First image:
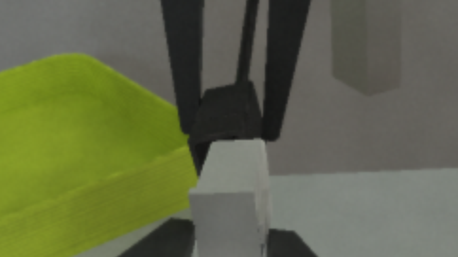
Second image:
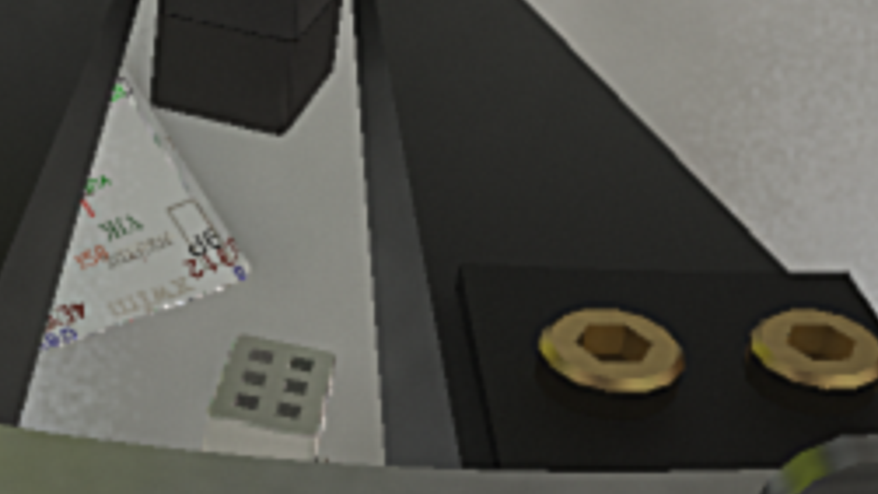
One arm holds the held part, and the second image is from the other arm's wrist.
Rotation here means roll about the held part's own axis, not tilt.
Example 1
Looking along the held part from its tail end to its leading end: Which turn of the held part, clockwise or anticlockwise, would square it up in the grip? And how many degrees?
12 degrees clockwise
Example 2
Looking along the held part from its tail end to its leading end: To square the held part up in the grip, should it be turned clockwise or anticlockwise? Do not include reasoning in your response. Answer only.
clockwise
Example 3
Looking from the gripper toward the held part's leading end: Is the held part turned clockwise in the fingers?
no
